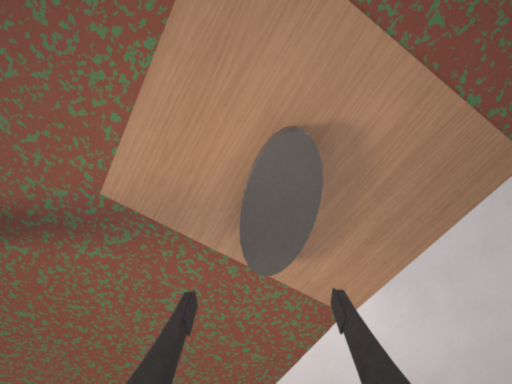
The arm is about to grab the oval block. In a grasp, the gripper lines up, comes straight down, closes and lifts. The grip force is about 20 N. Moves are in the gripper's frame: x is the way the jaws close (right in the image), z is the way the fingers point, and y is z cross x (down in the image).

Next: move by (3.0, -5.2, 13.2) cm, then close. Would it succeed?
No

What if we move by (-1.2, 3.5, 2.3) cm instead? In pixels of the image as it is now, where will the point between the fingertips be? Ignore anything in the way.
(245, 307)

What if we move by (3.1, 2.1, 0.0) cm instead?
(322, 324)

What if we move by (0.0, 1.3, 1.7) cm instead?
(263, 288)

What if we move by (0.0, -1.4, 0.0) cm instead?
(263, 275)
